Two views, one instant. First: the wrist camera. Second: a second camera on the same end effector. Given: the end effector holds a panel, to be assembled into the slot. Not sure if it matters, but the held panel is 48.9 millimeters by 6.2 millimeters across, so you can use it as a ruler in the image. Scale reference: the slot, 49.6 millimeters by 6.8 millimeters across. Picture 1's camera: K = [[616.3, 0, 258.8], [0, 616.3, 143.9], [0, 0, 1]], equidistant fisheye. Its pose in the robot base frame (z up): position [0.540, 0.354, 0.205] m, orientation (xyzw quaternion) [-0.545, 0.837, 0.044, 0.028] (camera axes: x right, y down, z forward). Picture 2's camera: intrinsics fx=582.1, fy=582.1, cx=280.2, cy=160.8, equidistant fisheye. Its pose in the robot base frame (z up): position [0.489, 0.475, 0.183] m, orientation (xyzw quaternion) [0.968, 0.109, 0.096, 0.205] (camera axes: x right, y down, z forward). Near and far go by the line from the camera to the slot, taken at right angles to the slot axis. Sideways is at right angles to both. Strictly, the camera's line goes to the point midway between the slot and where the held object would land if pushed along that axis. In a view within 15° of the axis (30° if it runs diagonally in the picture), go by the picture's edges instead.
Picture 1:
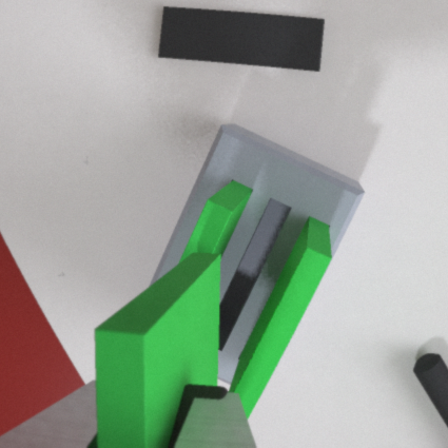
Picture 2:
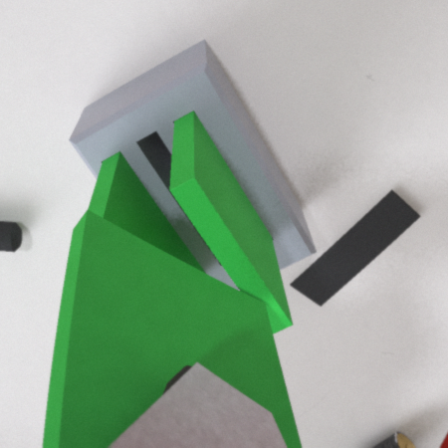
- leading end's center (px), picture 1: (204, 357)
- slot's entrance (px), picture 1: (245, 277)
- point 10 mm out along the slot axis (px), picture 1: (241, 286)
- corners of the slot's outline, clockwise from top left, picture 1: (270, 197), (291, 207), (221, 351), (201, 341)
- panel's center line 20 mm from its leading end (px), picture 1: (189, 387)
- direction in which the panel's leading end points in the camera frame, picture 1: [0.06, 0.04, 1.00]
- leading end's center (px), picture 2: (174, 269)
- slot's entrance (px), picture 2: (190, 202)
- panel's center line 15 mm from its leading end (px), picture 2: (177, 315)
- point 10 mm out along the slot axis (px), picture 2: (190, 219)
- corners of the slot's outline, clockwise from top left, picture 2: (136, 142), (156, 130), (239, 256), (220, 266)
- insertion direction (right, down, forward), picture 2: [-0.14, -0.42, 0.90]
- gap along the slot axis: 45.1 mm
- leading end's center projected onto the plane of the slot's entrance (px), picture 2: (177, 180)
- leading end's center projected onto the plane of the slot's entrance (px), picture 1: (231, 301)

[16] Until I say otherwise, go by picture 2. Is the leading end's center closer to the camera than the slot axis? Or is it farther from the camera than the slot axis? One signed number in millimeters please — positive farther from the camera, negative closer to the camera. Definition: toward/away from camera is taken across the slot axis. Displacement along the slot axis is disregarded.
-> -7.6

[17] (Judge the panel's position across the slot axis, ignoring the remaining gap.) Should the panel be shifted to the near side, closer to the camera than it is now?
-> No

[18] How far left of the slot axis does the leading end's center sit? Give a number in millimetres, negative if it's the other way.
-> 4.0

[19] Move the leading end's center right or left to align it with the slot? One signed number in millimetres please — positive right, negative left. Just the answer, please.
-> 4.0

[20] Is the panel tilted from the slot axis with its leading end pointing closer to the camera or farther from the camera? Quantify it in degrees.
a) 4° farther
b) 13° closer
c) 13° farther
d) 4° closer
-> d

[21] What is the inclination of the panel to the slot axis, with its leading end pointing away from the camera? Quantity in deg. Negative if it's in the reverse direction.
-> -4

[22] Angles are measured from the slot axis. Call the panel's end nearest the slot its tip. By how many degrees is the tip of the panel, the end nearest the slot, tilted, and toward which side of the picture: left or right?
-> 3° to the left

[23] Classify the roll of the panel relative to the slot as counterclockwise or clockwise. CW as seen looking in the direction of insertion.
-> counterclockwise

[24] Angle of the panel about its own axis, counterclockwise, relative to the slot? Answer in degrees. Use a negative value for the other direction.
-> 23
